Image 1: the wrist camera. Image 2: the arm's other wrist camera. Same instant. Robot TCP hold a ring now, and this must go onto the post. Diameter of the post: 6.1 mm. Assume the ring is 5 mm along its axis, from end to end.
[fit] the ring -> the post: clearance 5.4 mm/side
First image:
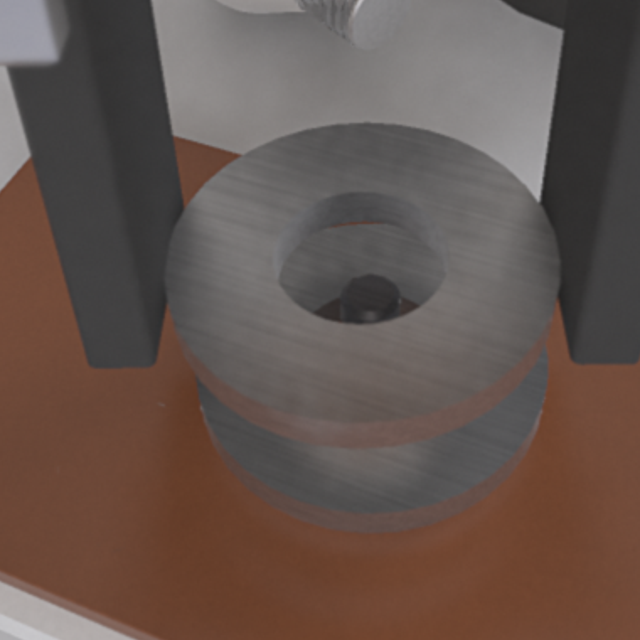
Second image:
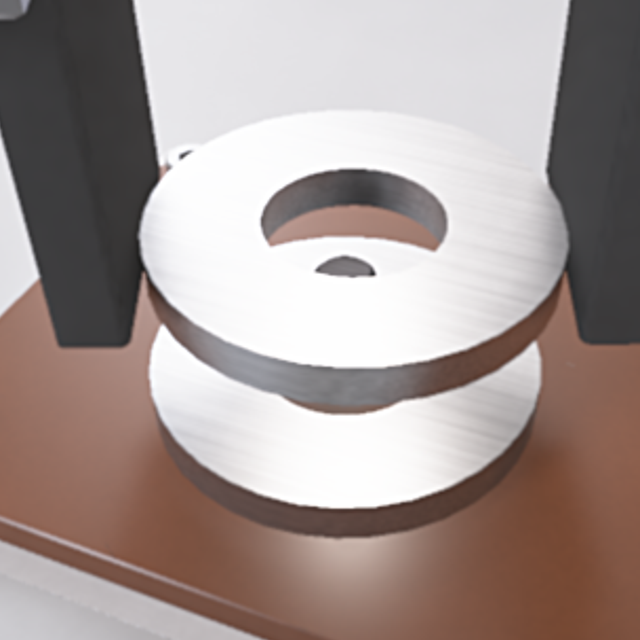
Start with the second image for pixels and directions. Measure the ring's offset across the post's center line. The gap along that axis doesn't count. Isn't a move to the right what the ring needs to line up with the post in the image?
No
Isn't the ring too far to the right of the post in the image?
Yes
